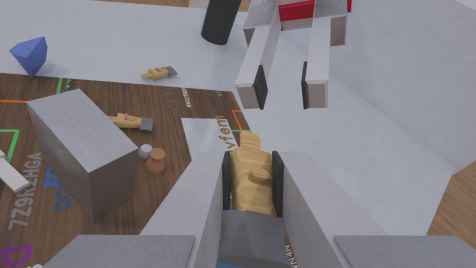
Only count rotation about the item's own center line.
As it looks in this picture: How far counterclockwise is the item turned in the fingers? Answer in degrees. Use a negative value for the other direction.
-20
